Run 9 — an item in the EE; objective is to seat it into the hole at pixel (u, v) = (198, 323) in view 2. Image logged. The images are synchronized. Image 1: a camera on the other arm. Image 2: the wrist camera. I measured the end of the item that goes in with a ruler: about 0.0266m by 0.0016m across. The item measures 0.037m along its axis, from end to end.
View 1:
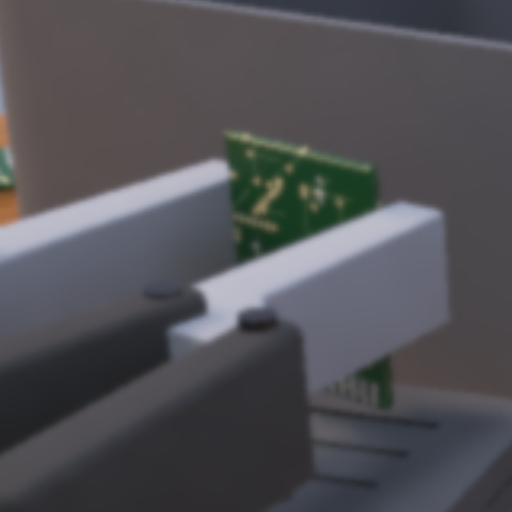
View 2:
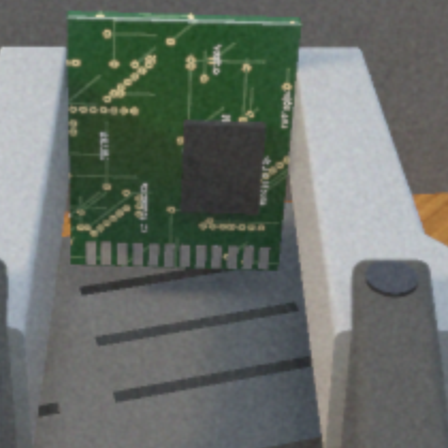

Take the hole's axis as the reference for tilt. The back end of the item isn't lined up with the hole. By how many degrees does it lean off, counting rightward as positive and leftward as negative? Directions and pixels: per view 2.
+2°

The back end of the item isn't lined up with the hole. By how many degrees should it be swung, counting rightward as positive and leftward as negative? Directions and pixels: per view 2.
-2°

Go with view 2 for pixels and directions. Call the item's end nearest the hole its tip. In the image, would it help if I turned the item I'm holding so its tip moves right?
Yes

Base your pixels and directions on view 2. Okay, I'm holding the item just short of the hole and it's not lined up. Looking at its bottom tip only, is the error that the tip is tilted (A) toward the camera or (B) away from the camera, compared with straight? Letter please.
B

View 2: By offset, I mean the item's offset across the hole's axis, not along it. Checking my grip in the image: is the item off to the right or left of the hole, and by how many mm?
Left, 3 mm

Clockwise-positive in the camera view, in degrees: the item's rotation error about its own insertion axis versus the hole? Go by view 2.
15°

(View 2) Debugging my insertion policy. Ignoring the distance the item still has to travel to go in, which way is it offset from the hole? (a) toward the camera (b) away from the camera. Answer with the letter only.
b

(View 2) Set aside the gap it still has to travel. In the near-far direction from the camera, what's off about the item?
It's too far from the camera.

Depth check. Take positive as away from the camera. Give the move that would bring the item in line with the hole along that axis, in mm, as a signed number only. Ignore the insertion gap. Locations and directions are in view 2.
-3
